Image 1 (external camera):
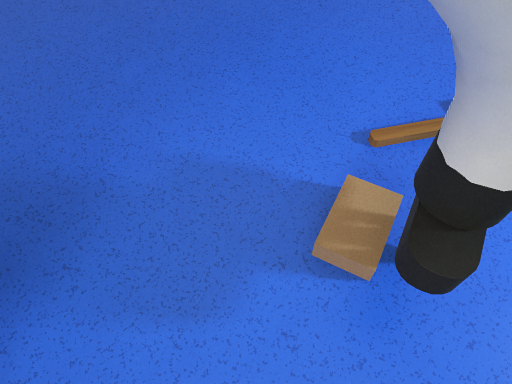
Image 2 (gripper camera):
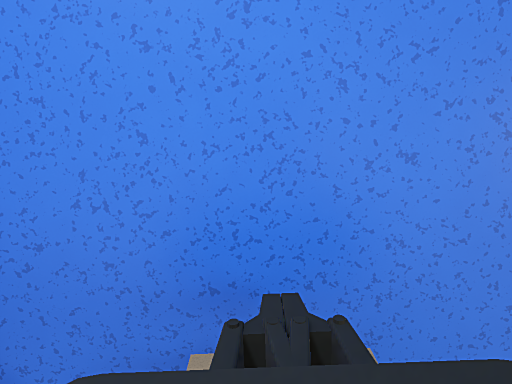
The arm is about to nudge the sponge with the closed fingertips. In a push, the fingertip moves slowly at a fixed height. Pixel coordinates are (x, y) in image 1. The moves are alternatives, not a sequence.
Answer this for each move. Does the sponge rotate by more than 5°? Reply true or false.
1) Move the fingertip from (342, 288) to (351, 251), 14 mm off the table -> false
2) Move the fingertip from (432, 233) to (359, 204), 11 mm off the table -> true
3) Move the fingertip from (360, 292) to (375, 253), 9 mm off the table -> true
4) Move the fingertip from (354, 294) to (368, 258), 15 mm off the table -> true
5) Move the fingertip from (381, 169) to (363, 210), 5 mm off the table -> false
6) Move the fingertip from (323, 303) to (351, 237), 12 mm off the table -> false
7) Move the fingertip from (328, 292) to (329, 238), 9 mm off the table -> true
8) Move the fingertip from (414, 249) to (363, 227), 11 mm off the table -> false
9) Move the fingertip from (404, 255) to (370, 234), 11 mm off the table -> false
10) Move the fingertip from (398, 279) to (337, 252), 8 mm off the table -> true
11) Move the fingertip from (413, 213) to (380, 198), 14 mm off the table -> true
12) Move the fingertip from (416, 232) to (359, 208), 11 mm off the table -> true
